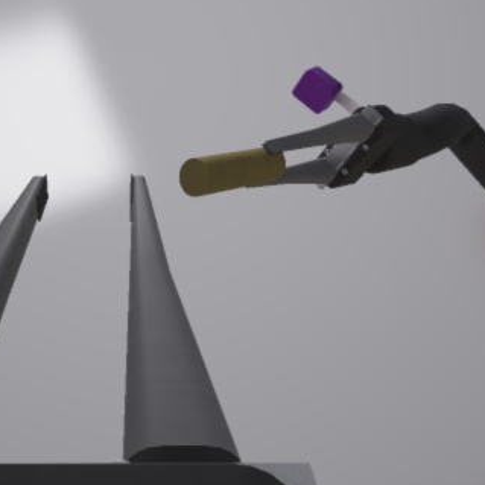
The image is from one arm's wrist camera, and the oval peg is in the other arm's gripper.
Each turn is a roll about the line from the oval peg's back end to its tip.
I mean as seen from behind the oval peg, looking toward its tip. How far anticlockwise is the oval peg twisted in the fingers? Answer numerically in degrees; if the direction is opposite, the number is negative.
26
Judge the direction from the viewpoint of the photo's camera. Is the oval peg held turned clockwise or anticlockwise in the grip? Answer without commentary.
clockwise
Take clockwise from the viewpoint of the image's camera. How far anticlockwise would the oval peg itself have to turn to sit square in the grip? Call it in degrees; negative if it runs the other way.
26
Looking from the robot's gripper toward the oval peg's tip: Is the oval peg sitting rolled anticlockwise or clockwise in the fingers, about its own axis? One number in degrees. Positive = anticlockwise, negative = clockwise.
26
